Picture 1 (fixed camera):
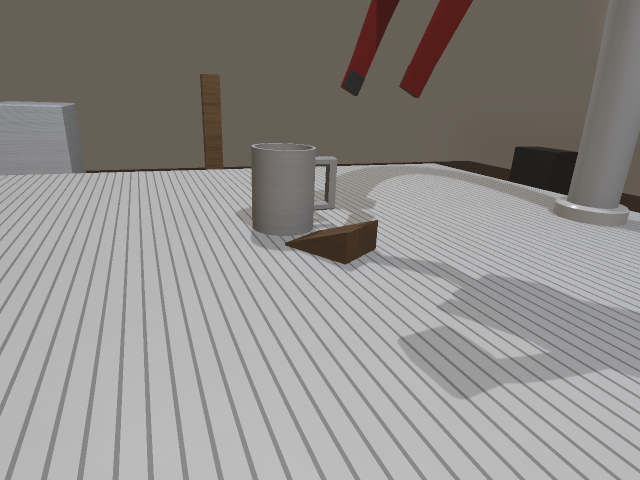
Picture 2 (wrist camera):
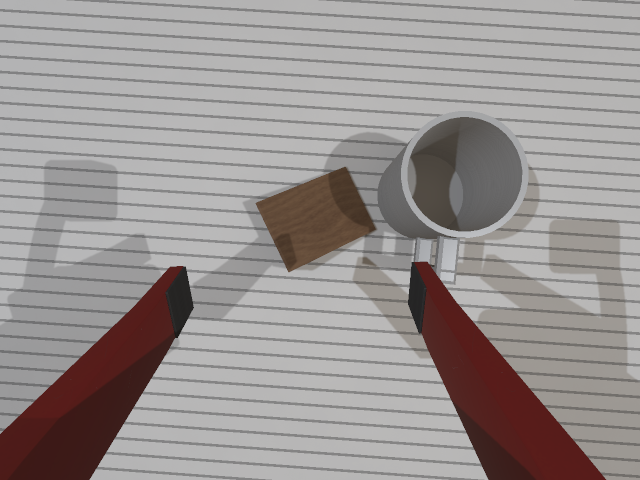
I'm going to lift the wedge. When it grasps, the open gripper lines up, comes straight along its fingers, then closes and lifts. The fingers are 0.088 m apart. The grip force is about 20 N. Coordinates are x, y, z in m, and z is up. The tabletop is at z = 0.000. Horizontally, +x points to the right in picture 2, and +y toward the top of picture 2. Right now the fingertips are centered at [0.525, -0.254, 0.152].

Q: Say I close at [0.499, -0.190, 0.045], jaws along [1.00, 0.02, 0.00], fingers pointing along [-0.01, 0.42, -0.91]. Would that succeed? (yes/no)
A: no
